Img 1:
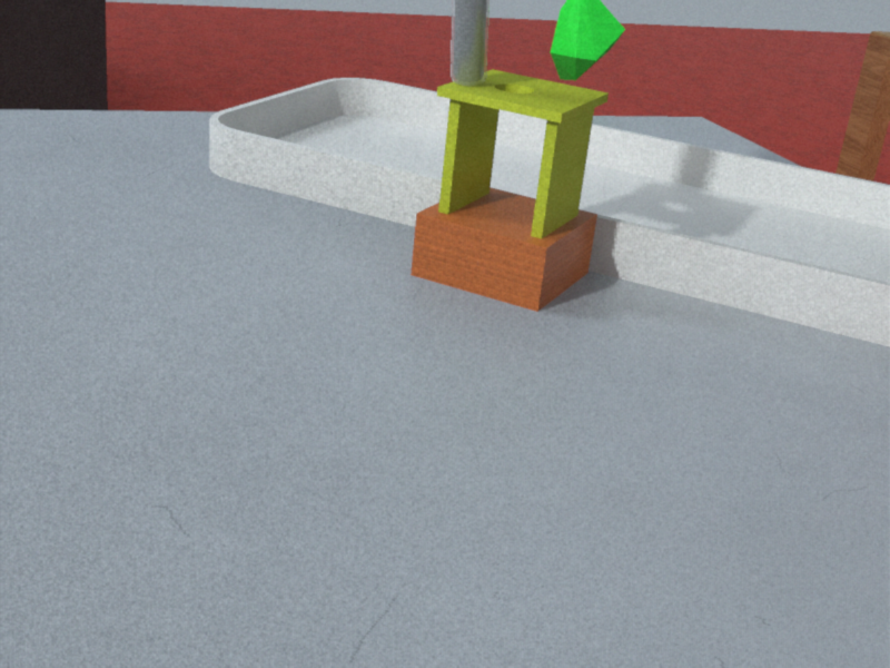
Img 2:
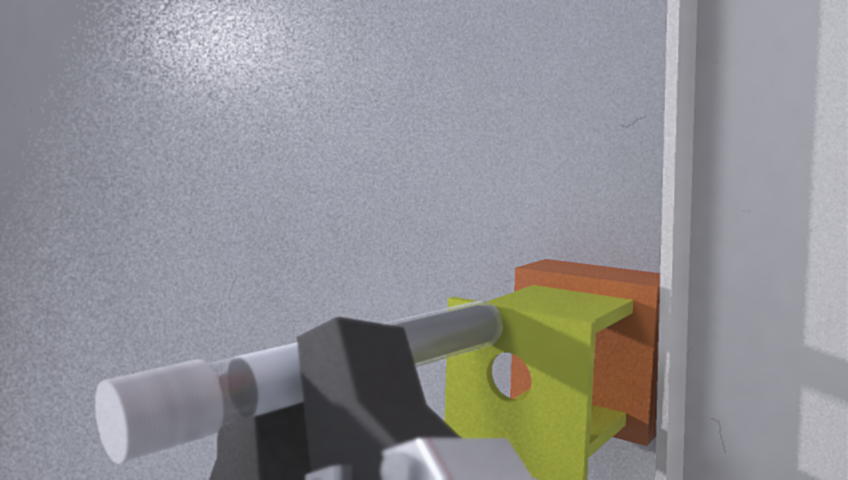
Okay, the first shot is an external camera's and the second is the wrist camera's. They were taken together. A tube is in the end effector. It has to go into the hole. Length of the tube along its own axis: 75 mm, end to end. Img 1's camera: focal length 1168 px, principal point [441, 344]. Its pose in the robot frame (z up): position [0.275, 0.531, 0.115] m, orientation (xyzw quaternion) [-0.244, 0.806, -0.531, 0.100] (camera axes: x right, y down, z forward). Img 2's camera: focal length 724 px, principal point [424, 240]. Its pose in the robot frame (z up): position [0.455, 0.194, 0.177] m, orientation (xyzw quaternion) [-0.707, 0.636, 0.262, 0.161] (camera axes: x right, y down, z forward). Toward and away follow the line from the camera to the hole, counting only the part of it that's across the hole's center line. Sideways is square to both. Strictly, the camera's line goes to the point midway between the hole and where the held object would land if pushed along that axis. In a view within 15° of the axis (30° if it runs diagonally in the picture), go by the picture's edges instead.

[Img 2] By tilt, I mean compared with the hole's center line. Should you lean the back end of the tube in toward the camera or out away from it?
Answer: toward
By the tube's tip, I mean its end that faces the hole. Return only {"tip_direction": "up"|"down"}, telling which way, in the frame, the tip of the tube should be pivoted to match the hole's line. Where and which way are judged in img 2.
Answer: {"tip_direction": "up"}
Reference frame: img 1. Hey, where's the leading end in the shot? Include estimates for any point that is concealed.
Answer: [468, 79]
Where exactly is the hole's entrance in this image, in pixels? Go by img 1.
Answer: [514, 88]
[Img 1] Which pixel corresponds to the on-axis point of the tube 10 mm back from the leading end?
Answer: [469, 42]
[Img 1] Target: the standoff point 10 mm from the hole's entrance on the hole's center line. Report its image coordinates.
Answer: [519, 49]
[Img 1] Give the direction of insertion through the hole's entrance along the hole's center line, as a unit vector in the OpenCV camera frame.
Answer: [-0.10, 0.90, 0.42]
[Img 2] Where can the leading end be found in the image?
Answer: [486, 322]
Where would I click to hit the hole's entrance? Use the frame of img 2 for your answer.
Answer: [508, 377]
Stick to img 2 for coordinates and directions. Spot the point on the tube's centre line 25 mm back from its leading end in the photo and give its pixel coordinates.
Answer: [394, 346]
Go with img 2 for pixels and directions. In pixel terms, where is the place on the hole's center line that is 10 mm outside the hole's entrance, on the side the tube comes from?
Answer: [483, 391]
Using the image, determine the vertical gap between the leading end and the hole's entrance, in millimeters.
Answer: 1.0 mm
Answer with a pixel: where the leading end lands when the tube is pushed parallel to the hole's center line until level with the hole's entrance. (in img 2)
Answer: [489, 321]
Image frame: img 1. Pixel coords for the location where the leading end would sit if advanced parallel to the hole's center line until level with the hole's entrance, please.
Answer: [468, 83]
